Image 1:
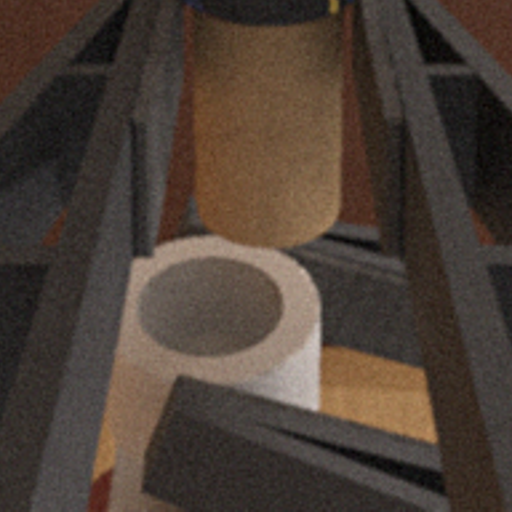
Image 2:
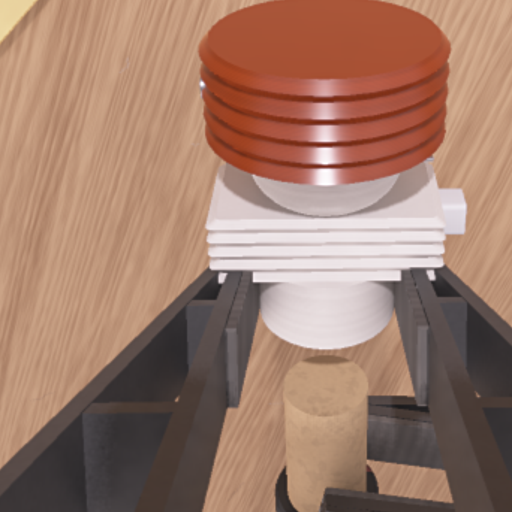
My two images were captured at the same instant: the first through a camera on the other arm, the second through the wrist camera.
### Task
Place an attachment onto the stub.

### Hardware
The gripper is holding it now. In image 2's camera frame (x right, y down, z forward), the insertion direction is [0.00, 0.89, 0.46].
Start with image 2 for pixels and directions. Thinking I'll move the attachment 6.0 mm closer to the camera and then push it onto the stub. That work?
Yes. It's already straight, so go ahead.
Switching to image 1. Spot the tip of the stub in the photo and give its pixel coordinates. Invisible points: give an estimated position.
(268, 202)
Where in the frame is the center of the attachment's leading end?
(210, 304)
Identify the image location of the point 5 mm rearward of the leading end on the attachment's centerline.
(211, 343)
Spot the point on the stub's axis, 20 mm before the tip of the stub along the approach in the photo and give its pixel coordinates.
(268, 360)
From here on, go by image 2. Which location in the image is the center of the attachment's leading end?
(327, 304)
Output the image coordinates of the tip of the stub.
(325, 384)
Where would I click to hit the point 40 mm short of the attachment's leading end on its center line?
(325, 90)
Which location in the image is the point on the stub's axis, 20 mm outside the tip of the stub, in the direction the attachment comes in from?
(324, 290)
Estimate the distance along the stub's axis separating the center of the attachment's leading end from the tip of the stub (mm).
12.4 mm
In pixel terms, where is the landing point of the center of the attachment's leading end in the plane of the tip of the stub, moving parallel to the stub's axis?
(327, 359)
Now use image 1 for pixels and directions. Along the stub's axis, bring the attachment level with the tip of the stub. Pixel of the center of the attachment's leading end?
(208, 204)
